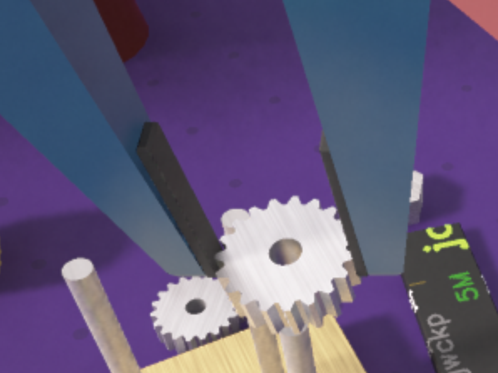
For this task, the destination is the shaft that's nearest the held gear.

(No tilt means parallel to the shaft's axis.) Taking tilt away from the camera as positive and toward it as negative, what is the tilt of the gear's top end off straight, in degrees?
-6°

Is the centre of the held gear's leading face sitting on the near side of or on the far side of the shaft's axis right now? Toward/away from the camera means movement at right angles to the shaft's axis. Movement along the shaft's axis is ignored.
far side

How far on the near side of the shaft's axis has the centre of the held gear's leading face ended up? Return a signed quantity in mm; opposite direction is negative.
-2.8

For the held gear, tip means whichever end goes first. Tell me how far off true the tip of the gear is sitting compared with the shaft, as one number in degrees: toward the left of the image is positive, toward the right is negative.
-7°

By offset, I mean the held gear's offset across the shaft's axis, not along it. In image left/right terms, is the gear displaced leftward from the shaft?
No

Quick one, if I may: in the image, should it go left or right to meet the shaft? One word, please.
left

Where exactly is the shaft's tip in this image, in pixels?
[292, 324]

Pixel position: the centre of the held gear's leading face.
[295, 276]

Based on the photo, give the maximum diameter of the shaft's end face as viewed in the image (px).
30

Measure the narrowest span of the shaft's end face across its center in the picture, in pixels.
23

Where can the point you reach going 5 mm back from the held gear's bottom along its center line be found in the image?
[289, 260]

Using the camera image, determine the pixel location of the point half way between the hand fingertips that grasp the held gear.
[290, 264]

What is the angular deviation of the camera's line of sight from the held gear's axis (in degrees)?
36

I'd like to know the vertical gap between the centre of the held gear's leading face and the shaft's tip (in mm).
9.4

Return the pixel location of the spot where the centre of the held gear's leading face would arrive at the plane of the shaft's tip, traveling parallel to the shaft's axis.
[301, 310]

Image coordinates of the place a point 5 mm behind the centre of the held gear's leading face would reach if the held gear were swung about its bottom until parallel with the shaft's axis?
[292, 257]
